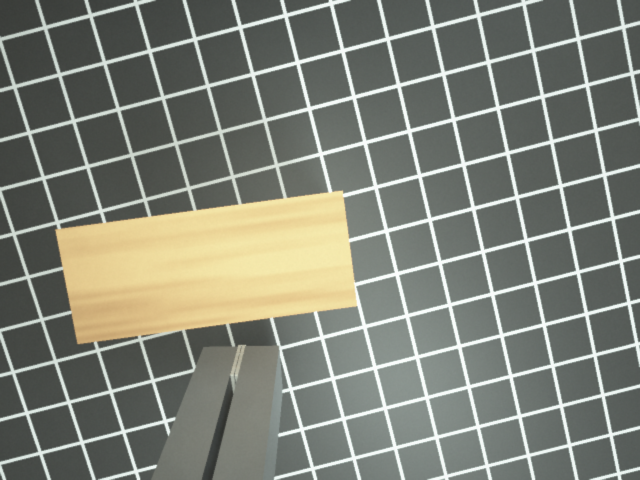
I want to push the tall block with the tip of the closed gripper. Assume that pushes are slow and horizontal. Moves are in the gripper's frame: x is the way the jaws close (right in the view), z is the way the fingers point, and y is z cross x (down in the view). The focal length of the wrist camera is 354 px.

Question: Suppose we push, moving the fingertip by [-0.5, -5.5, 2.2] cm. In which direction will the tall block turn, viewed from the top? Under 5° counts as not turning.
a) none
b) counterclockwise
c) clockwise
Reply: c

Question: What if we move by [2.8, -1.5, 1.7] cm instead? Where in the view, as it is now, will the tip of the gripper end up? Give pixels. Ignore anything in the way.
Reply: [315, 309]

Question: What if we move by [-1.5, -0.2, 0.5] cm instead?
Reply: [209, 355]
